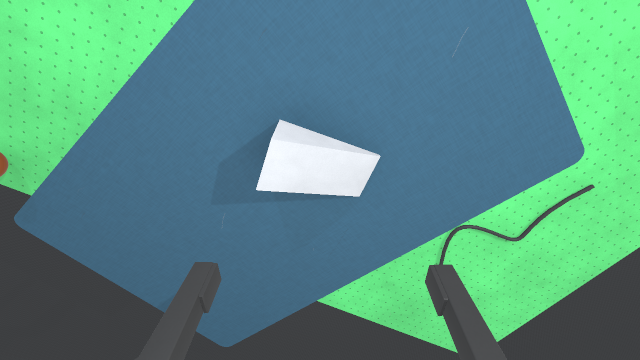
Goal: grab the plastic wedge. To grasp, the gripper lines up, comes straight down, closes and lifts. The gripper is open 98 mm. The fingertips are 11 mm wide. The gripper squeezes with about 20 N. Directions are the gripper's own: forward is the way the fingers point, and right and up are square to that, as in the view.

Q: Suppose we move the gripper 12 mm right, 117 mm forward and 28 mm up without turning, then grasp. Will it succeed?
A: No

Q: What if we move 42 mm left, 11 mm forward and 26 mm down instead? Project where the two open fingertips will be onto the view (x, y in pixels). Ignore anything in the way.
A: [160, 287] and [335, 290]

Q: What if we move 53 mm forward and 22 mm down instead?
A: [250, 232] and [395, 233]
